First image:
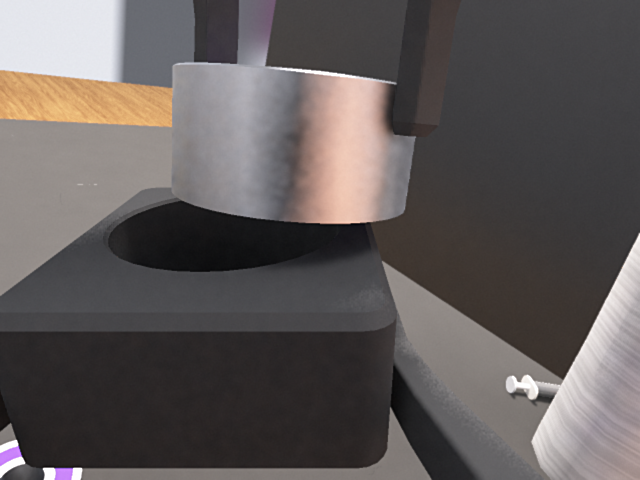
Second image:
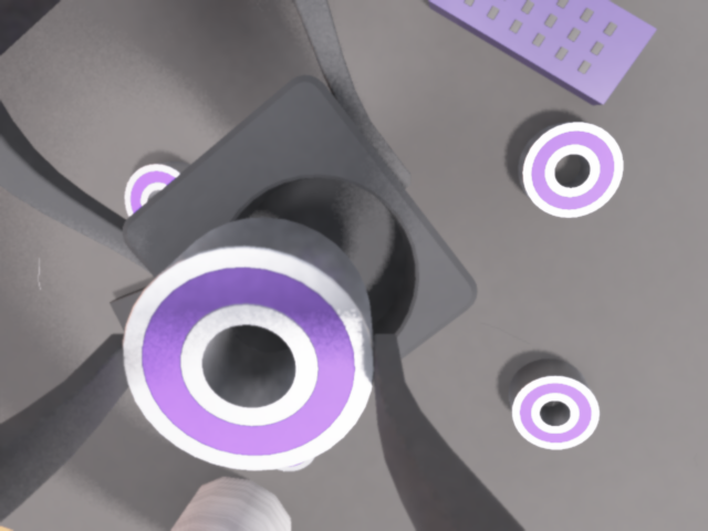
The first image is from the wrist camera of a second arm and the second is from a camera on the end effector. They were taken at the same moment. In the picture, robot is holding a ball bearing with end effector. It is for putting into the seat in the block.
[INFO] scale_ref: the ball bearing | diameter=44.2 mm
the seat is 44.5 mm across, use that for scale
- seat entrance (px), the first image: (227, 222)
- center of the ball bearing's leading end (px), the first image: (290, 195)
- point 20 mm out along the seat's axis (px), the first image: (219, 119)
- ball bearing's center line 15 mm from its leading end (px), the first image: (296, 115)
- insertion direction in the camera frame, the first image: [0.00, 0.93, 0.37]
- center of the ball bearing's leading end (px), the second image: (268, 317)
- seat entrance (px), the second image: (317, 278)
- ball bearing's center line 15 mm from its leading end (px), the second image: (255, 350)
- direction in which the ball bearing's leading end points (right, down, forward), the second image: [-0.01, -0.31, 0.95]
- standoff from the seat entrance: 5.7 mm
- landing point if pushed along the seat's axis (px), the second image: (272, 310)
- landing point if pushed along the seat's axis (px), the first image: (291, 222)
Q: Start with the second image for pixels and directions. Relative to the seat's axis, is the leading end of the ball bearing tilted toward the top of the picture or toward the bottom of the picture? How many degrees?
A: 8° up
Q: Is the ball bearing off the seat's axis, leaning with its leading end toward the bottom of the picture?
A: no
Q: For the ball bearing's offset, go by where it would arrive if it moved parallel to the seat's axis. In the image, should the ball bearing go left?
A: No
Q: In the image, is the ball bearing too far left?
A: Yes
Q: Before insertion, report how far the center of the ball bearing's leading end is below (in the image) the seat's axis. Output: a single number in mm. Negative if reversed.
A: 7.5
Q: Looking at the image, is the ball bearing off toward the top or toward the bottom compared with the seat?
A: It's off toward the bottom of the image.
